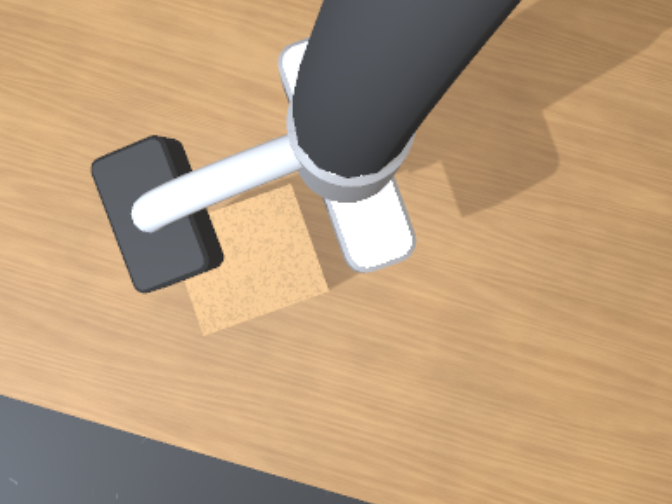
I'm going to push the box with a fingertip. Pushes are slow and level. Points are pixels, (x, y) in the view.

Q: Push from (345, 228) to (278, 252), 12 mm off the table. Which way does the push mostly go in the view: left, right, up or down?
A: left

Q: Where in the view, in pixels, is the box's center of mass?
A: (251, 260)

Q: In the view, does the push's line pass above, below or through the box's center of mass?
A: Through it

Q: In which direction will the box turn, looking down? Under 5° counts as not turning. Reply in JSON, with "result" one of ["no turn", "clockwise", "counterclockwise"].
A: {"result": "no turn"}
